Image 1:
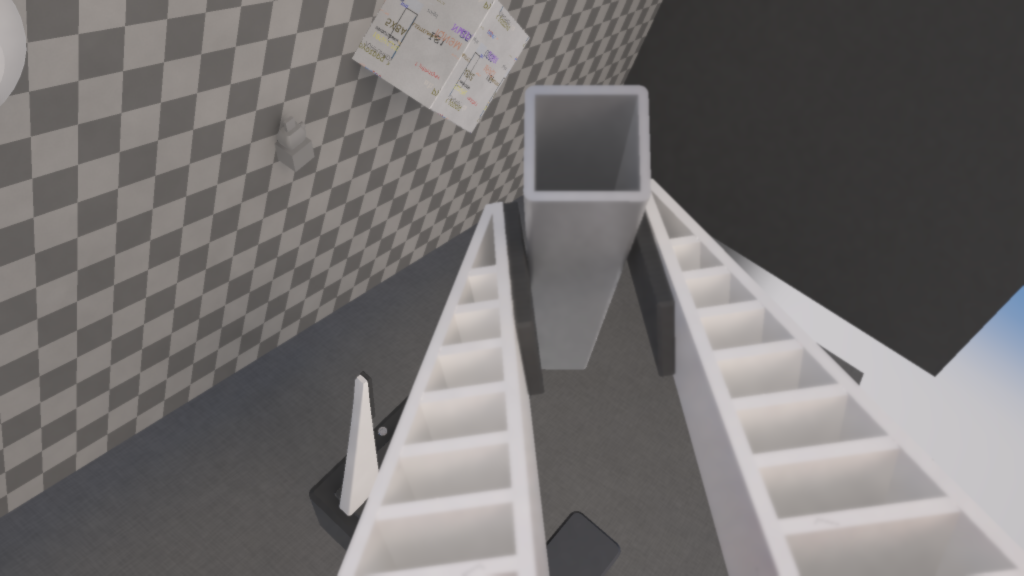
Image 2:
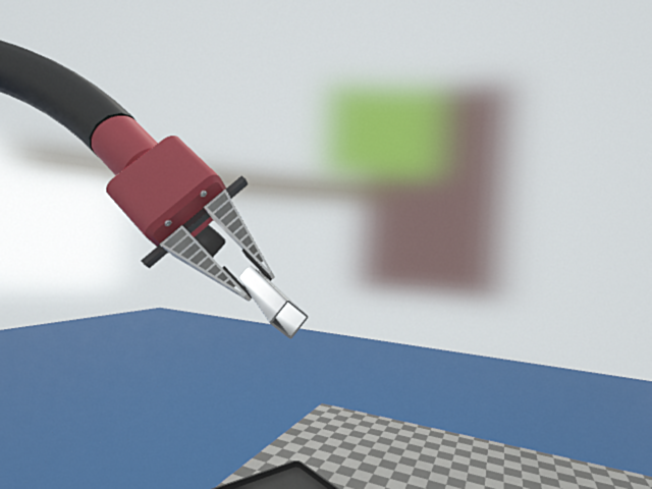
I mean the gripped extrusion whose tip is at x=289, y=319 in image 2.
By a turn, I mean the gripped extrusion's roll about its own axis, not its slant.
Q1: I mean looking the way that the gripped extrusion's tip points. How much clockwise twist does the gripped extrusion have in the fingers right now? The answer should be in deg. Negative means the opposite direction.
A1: 8.6

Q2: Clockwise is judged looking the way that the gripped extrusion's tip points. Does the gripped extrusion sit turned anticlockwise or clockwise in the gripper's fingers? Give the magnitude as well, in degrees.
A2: clockwise, 8.6°

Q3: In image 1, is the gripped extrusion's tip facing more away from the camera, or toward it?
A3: away
